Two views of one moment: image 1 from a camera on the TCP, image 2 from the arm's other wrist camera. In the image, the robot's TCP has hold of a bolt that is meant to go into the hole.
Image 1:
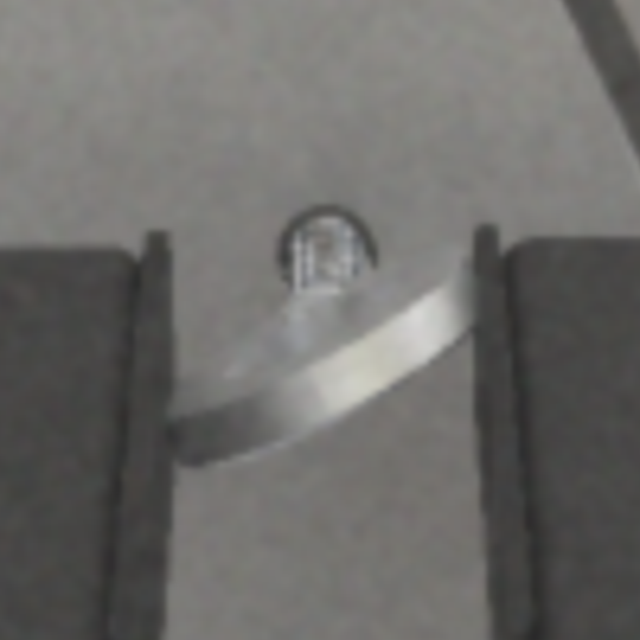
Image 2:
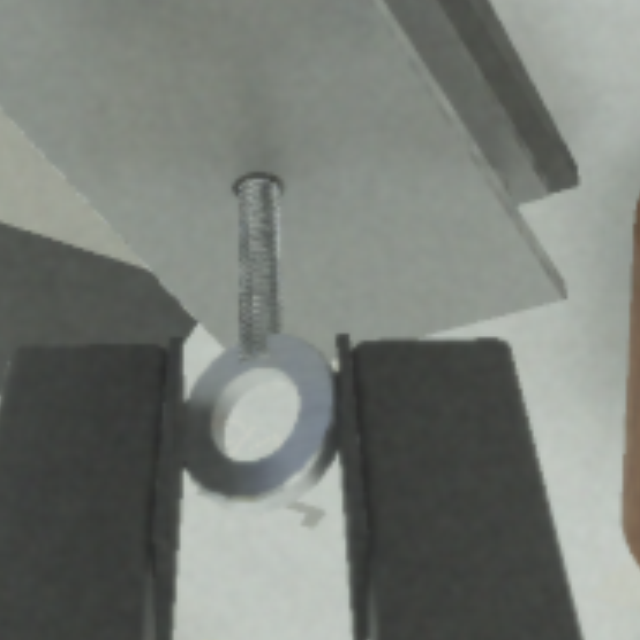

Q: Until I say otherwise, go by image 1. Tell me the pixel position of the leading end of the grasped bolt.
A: (327, 257)
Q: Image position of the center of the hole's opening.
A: (326, 257)
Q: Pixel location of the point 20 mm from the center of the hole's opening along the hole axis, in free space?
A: (323, 341)
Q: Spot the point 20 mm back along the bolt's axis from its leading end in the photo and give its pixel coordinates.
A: (323, 341)
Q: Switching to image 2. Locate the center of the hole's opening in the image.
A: (258, 188)
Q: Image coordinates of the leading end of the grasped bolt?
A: (258, 189)
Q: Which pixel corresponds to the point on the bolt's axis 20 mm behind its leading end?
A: (260, 385)
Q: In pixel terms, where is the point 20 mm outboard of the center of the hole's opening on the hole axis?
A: (261, 383)
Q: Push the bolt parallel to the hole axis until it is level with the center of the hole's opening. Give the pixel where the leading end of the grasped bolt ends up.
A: (258, 188)
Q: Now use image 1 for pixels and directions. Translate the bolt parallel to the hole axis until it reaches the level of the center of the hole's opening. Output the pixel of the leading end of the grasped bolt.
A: (327, 257)
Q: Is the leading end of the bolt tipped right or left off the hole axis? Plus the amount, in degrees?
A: 0°
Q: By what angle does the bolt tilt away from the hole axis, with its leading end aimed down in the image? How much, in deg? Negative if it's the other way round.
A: 0
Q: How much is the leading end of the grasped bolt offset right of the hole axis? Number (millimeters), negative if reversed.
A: 0.0
